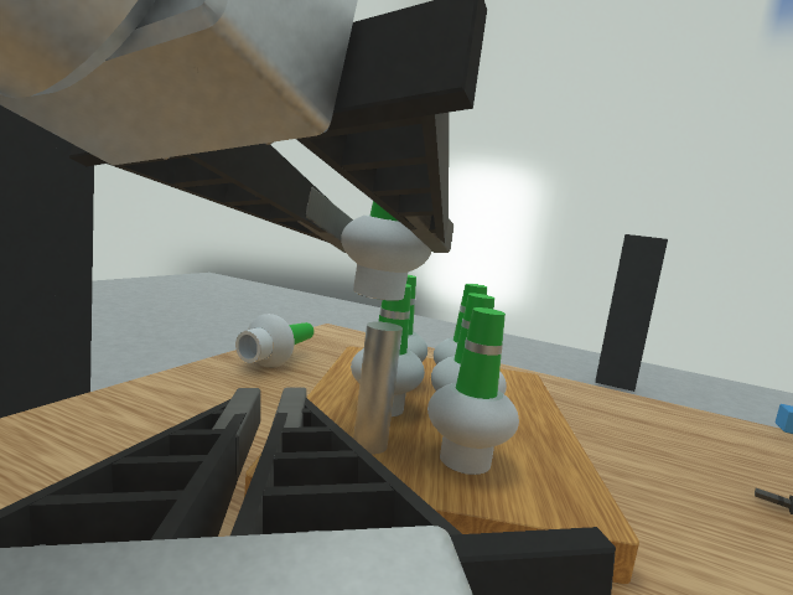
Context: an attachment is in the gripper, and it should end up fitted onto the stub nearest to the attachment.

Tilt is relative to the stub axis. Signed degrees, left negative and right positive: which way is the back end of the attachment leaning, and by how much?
+2°
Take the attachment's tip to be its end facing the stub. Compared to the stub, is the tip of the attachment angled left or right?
Left.
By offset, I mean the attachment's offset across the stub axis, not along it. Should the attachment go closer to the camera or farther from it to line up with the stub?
Closer
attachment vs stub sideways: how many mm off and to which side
4 mm, left
